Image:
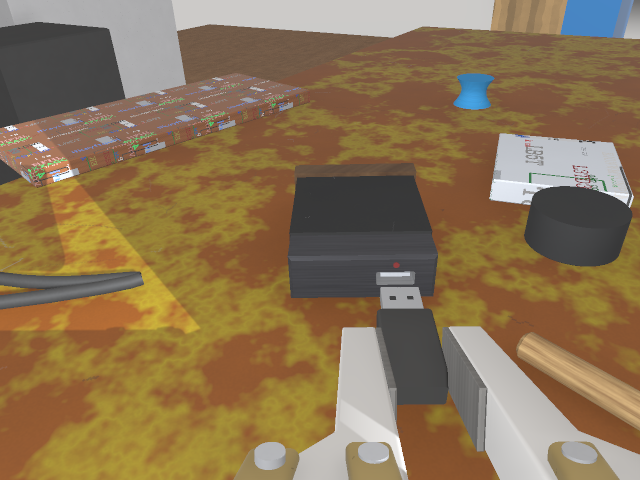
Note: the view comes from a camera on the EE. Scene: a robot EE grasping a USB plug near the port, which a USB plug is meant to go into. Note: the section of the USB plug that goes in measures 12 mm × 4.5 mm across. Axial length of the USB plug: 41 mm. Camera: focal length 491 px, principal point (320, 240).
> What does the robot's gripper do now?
It's lined up and straight, so push it straight in.
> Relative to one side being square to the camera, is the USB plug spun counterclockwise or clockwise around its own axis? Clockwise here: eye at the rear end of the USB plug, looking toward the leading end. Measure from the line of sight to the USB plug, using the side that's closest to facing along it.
Clockwise
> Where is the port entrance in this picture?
(395, 278)
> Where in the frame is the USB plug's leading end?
(398, 292)
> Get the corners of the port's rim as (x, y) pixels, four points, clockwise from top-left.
(376, 272), (415, 271), (414, 284), (375, 284)
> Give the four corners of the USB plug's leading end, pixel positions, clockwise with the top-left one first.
(380, 286), (418, 286), (417, 297), (379, 298)
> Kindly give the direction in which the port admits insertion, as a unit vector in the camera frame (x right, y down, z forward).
[0.02, -0.52, 0.85]
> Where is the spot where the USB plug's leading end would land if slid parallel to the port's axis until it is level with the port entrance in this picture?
(396, 278)
